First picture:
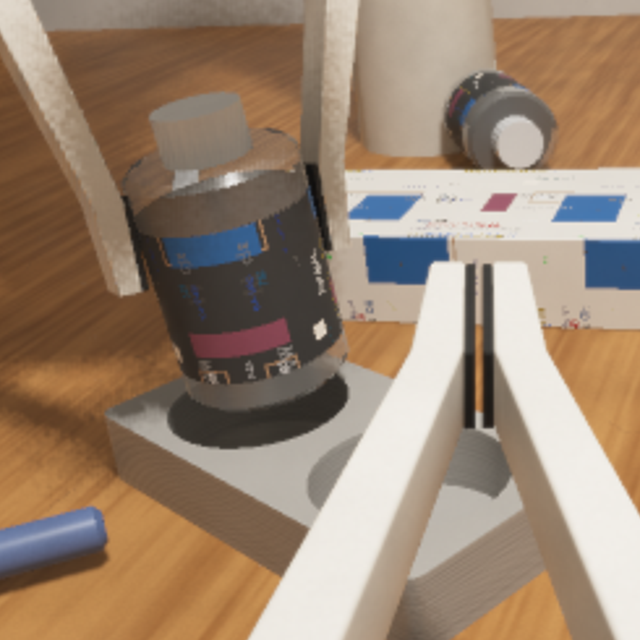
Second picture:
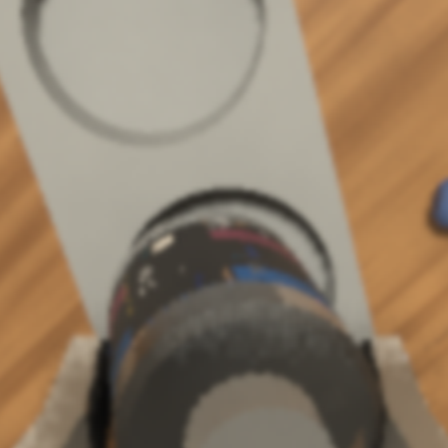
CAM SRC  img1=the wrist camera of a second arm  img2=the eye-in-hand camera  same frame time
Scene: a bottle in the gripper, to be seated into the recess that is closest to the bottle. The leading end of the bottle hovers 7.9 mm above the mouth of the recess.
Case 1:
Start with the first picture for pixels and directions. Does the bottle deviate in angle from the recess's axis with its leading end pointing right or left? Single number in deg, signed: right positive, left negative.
6
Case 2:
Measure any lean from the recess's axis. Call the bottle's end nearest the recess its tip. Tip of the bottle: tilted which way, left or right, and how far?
6° to the right
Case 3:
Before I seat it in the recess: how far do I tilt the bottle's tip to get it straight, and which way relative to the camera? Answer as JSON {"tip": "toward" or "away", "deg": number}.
{"tip": "toward", "deg": 2}
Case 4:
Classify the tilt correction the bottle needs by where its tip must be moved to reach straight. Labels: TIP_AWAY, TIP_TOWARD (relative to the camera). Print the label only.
TIP_TOWARD
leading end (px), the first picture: (269, 371)
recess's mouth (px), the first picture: (258, 403)
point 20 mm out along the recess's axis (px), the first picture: (247, 333)
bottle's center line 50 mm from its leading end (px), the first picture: (219, 193)
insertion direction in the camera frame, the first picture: [0.07, 0.91, 0.41]
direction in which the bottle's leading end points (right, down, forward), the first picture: [0.16, 0.88, 0.45]
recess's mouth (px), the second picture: (228, 296)
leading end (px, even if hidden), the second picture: (208, 309)
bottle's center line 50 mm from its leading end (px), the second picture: (243, 410)
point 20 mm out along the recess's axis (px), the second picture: (231, 329)
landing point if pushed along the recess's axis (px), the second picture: (208, 297)
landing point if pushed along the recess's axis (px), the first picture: (274, 398)
